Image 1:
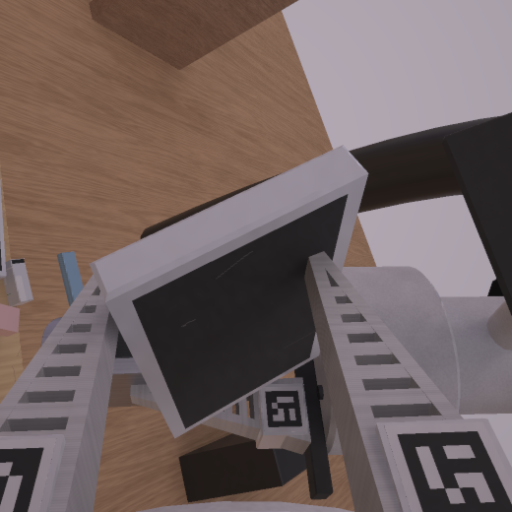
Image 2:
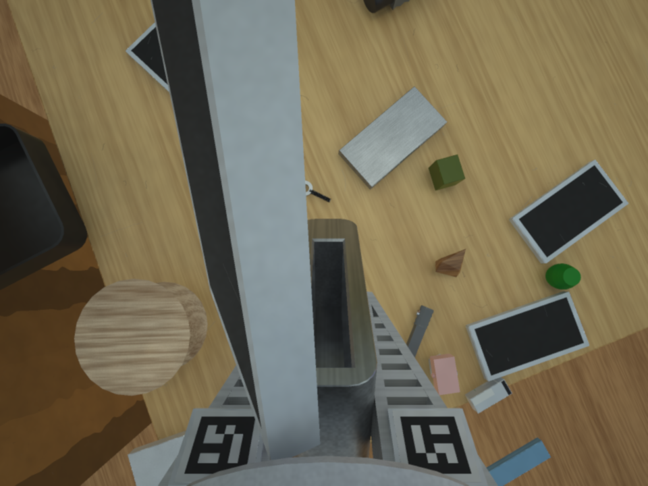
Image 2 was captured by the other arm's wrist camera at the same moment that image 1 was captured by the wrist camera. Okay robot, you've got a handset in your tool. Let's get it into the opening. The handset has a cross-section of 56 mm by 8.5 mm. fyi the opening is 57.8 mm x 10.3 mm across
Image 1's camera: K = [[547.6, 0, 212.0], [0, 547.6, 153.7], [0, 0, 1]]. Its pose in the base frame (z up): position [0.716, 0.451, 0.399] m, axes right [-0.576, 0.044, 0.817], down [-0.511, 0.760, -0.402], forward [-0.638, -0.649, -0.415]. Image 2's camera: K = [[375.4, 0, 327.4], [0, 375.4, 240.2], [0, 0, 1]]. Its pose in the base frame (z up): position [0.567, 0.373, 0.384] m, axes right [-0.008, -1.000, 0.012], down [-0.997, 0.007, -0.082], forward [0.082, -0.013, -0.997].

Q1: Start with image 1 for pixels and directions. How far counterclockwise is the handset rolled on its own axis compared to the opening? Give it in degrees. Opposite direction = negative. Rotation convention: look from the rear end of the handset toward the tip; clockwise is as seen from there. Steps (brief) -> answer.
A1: Across its tip, its midline runs from (172, 425) to (309, 347)
Matched to the opening, that would run from (165, 388) to (322, 380)
So it's rolled about 26° counterclockwise
Answer: +26
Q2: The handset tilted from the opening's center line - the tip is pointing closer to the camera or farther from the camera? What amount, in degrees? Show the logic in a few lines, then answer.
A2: Tip at (243, 384)
50 mm back along its center line: (240, 330)
If it were straight, that would be at (247, 325)
The difference has a component of 4.4 px closer to the camera
At about 3.55 px/mm, that's 4.4 / 3.55 = 1.2 mm
Its rear end leans asin(1.2 / 50) = 1° that way, so its tip points farther from the camera
Answer: Farther, 1°
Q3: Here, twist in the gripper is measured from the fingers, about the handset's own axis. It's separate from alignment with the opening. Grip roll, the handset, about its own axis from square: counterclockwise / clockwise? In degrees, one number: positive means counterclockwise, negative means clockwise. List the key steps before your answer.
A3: Across its tip, its midline runs from (172, 425) to (309, 347)
Square in the fingers, that would run from (165, 388) to (322, 381)
So it's rolled about 26° counterclockwise
Answer: +26
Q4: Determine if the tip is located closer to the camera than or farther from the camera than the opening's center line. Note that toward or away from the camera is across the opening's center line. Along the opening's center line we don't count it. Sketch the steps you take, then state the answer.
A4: Image 1: tip at (243, 384), opening at (166, 340)
Image 2: tip at (251, 351), opening at (328, 288)
Let g be the gap along the axis, d the offset away from image 1's camera, and s the offset to the right in image 1
s ≈ 25.7 mm
In image 1 it looks -20.5 mm out along the axis: 0.38 g + 0.91 d - 0.15 s = -20.5
In image 2 it looks -14.2 mm out along the axis: 0.8 g + 0.04 d - 0.59 s = -14.2
Solving: g = 2.2 mm, d = -19.2 mm
Answer: Closer
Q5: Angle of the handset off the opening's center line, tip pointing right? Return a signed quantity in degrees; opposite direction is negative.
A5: +2
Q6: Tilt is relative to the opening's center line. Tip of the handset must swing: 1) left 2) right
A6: 1
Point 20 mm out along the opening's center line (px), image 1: (161, 317)
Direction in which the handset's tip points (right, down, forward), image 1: [0.06, 0.63, 0.78]
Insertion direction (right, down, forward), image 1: [0.02, 0.65, 0.76]
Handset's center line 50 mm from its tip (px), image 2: (215, 122)
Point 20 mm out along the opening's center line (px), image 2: (328, 227)
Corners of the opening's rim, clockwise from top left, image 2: (314, 239), (342, 239), (351, 365), (305, 365)
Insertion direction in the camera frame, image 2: [0.00, 0.87, 0.49]
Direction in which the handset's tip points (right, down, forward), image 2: [0.03, 0.89, 0.45]
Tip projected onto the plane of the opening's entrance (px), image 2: (252, 358)
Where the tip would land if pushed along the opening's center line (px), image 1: (243, 387)
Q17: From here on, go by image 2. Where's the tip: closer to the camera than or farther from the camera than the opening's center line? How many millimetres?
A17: Closer, 24.9 mm
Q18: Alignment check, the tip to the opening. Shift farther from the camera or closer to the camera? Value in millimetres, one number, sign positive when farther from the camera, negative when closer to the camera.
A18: +24.9
